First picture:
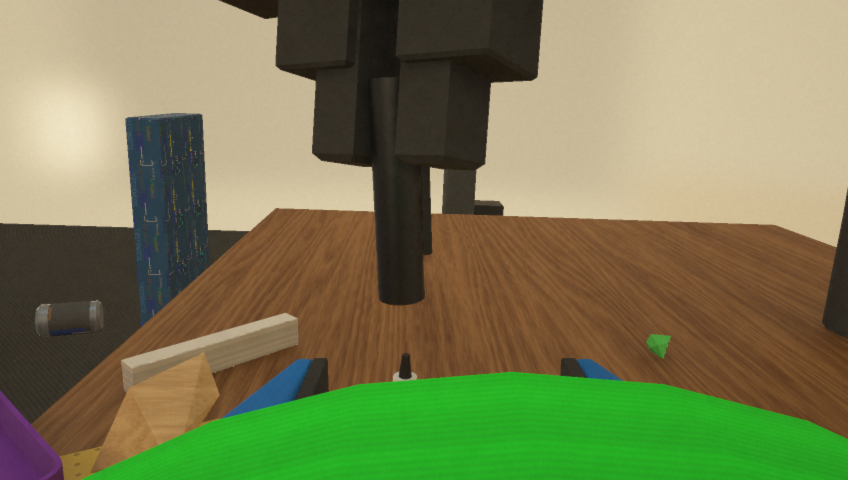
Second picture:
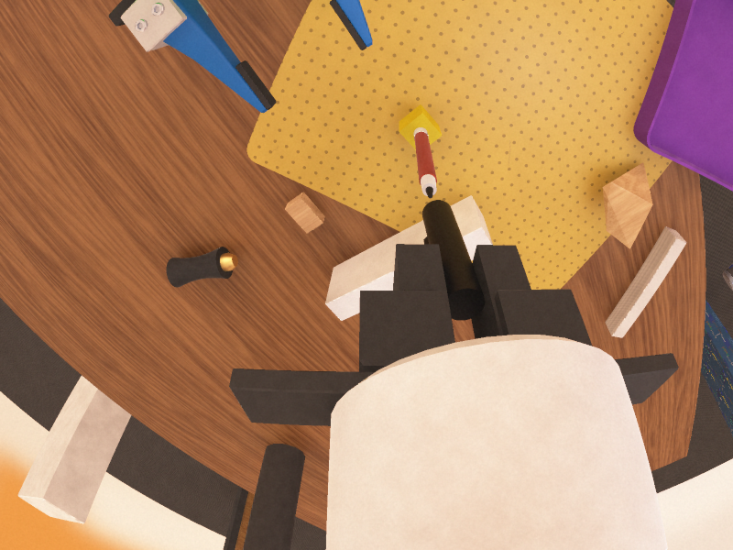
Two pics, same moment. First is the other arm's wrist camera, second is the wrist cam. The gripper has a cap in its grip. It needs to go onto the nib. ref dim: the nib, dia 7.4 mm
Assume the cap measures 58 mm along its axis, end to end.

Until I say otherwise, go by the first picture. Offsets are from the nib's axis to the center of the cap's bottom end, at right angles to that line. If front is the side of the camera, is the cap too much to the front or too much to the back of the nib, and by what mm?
Too much to the back, 0.7 mm.

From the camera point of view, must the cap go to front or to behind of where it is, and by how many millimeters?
To front, 0.7 mm

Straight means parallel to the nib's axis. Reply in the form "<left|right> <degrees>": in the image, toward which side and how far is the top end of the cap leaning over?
left 4

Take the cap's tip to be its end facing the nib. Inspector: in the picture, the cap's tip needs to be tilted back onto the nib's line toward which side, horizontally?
Left
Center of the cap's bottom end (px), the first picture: (401, 298)
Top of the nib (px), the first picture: (405, 354)
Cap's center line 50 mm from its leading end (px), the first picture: (394, 109)
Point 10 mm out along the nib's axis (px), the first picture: (407, 320)
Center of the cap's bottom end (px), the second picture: (437, 213)
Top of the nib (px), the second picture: (430, 196)
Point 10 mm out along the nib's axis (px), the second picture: (431, 206)
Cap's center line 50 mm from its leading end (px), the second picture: (460, 288)
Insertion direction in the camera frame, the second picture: [0.07, -0.61, 0.79]
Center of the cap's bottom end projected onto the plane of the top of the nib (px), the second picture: (434, 195)
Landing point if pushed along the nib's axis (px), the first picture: (400, 353)
